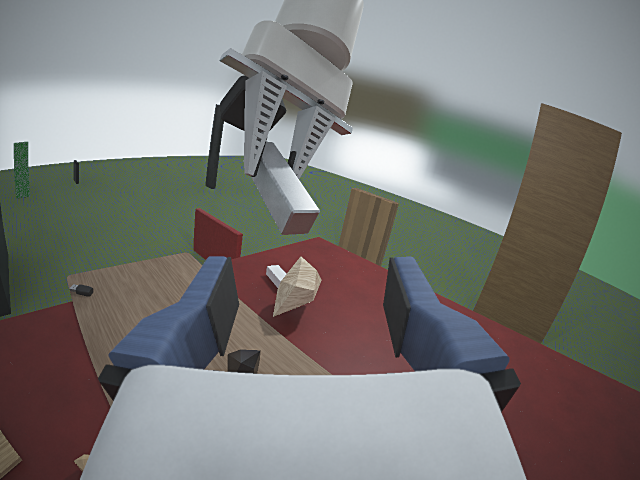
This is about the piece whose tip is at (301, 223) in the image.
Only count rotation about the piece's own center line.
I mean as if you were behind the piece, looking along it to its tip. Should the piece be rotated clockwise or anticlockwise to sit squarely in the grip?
anticlockwise
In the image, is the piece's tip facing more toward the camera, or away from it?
toward
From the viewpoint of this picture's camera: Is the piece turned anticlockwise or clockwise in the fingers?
anticlockwise
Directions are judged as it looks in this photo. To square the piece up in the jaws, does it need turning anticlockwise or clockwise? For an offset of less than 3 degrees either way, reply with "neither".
clockwise
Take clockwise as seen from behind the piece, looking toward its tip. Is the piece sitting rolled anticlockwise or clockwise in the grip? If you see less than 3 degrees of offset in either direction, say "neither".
clockwise
